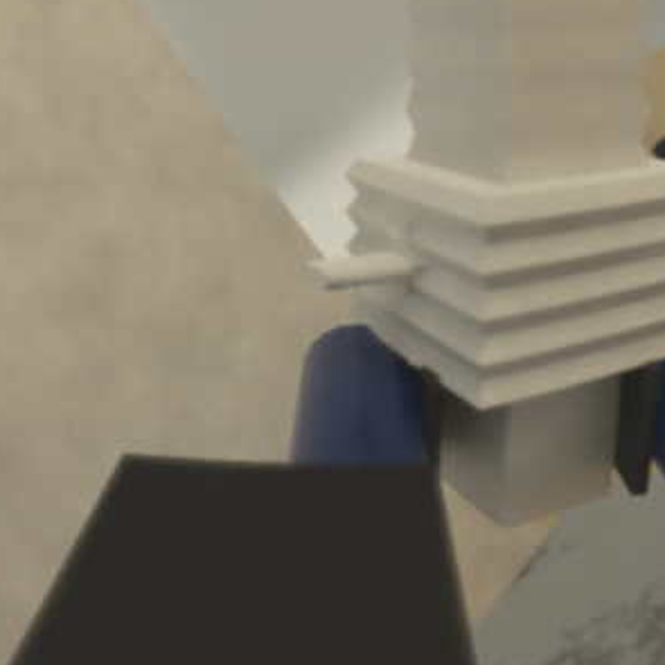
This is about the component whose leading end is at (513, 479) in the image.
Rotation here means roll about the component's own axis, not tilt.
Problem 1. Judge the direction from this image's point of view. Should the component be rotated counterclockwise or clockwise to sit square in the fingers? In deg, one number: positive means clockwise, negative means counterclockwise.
+23

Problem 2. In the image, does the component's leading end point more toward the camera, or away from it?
away
